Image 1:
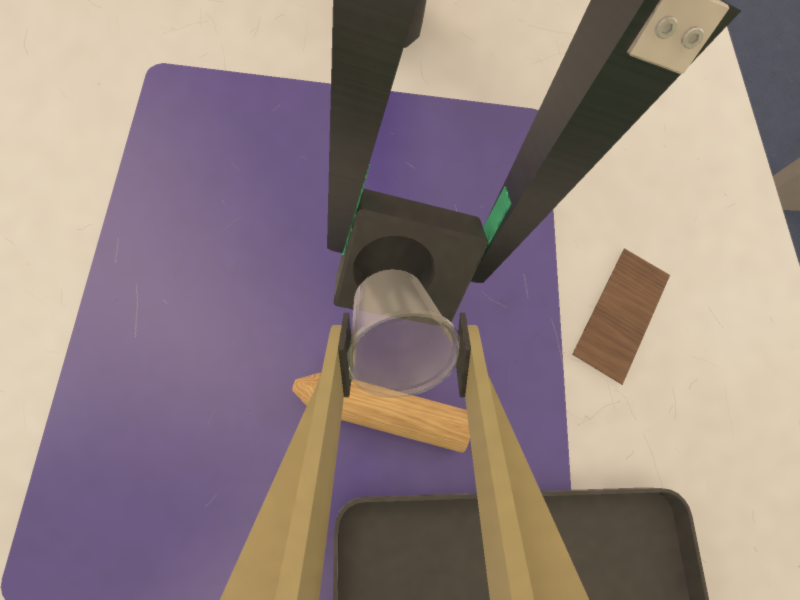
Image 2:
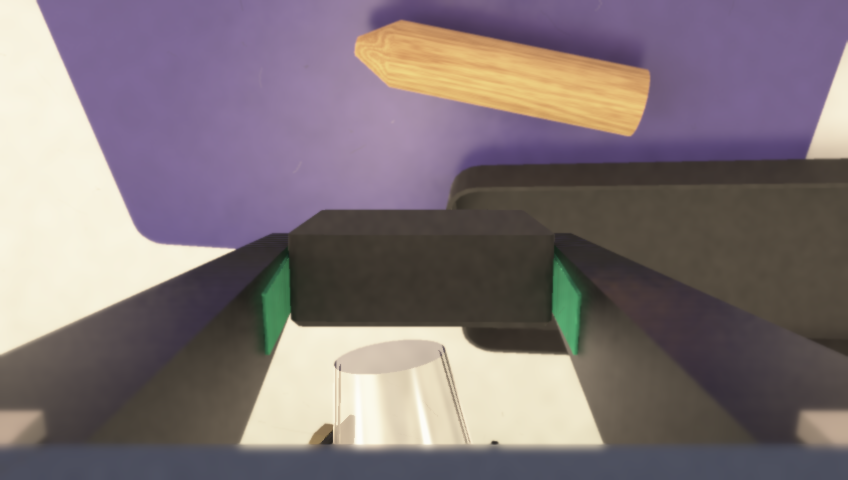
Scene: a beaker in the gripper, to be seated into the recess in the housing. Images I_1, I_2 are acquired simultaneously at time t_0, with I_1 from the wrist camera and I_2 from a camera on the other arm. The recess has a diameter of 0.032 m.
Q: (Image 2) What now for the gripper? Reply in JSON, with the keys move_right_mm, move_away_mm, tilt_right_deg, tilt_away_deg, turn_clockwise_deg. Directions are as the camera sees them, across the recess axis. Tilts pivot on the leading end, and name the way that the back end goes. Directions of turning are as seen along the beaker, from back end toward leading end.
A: {"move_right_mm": 1.3, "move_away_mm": -3.2, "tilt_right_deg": -7, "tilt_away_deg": 2, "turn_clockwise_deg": 0}
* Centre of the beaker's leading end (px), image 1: (389, 298)
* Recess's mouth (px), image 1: (394, 271)
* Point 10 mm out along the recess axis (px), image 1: (395, 286)
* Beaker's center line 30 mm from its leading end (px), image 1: (404, 356)
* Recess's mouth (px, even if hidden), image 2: (395, 301)
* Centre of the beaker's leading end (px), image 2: (389, 355)
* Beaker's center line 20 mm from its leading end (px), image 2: (400, 437)
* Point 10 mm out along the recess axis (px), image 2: (395, 344)
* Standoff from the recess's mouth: 13.6 mm
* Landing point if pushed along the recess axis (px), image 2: (389, 298)
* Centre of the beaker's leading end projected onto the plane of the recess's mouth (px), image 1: (388, 277)
